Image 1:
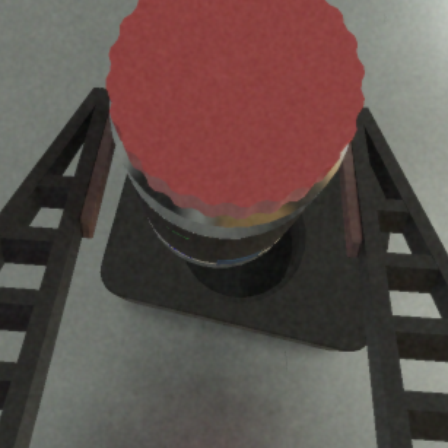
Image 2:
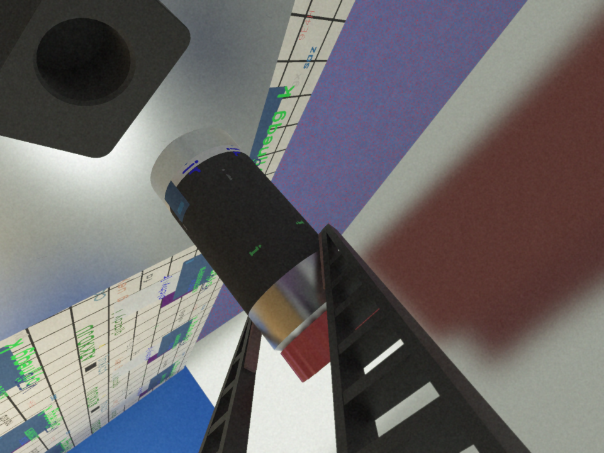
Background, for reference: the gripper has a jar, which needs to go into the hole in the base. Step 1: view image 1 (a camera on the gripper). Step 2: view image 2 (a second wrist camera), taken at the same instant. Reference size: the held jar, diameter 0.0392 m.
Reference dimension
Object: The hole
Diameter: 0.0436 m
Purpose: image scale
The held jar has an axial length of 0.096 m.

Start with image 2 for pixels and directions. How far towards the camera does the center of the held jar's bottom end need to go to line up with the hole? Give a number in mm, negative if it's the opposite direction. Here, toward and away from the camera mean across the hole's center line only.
-4.5
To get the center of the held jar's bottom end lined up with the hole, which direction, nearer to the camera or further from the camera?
further
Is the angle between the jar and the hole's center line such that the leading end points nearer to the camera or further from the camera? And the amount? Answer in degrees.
0 degrees
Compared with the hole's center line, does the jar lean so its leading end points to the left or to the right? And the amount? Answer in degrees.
right, 1 degree
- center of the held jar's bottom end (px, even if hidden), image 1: (219, 190)
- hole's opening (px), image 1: (240, 234)
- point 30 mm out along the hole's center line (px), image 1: (243, 222)
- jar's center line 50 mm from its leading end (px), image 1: (225, 148)
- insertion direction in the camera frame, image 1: [-0.03, 0.34, 0.94]
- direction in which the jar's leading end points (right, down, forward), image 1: [-0.05, 0.33, 0.94]
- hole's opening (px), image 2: (89, 65)
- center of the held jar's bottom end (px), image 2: (192, 161)
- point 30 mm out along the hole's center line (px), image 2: (120, 101)
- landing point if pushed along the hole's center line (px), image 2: (95, 50)
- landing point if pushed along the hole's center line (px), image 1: (217, 234)
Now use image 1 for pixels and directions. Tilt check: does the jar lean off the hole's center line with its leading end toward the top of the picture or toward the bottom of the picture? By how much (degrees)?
up, 1 degree
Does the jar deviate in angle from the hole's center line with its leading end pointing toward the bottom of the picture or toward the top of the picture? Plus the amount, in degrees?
up, 1 degree
